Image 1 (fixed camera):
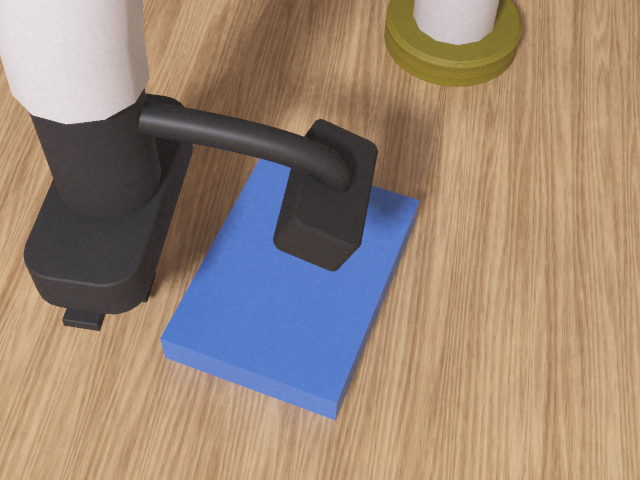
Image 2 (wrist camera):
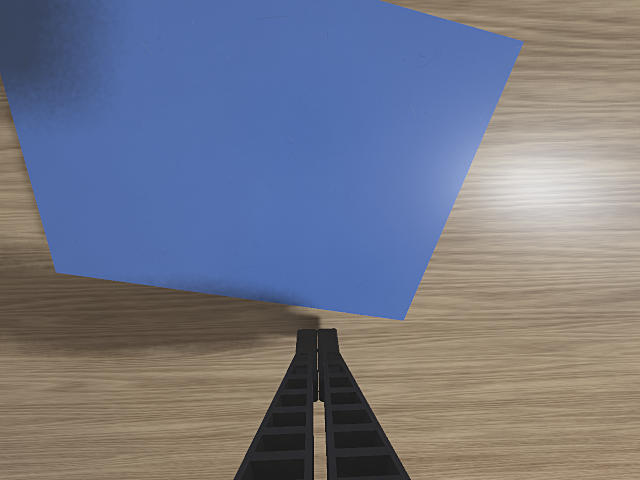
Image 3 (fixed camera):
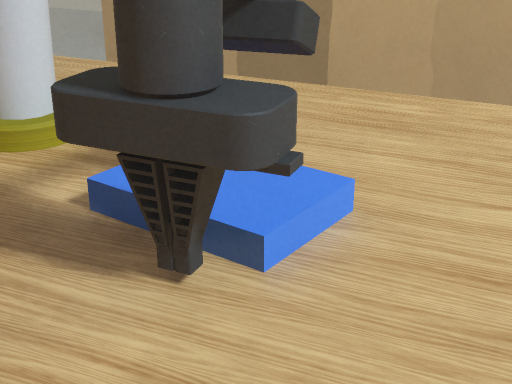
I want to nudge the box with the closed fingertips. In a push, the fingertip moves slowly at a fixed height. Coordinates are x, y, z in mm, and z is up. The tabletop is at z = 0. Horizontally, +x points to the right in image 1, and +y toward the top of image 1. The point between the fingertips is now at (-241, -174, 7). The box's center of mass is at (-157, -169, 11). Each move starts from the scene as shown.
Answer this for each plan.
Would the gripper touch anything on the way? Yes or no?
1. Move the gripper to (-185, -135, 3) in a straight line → Yes
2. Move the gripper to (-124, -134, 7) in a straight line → Yes
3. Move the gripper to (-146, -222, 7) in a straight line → Yes
